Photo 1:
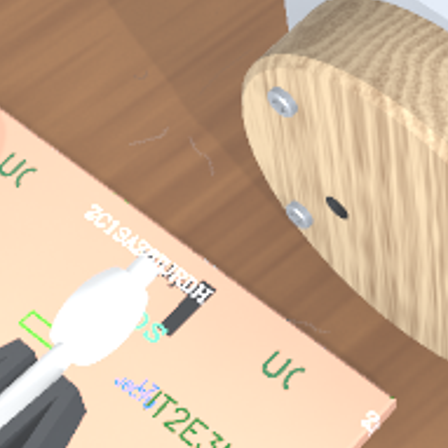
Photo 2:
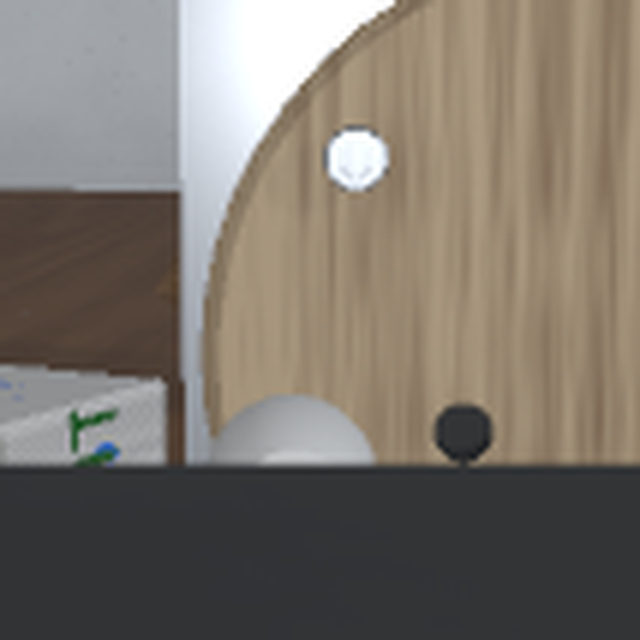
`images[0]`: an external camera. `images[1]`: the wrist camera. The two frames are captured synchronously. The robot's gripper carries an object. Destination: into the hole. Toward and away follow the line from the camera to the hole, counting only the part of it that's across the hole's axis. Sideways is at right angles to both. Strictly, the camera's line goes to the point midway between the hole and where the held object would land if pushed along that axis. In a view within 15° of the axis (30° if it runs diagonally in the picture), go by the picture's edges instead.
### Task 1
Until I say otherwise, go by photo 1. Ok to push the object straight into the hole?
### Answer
Not yet. Swing the object's back end 3 deg up in the image, pivoting on its tip. Move the object 15 mm down in the image and 2 mm toward the camera. Then push it straight in.
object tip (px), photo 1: (149, 263)
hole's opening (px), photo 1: (337, 207)
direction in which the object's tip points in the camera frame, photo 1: [0.61, -0.65, 0.46]
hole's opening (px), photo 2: (463, 432)
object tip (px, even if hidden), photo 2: (287, 445)
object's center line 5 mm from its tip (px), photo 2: (289, 460)
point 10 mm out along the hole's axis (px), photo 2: (469, 457)
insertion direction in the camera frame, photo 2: [0.00, -0.17, 0.99]
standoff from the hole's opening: 31 mm
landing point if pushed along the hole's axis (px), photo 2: (299, 372)
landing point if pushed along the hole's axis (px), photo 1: (273, 146)
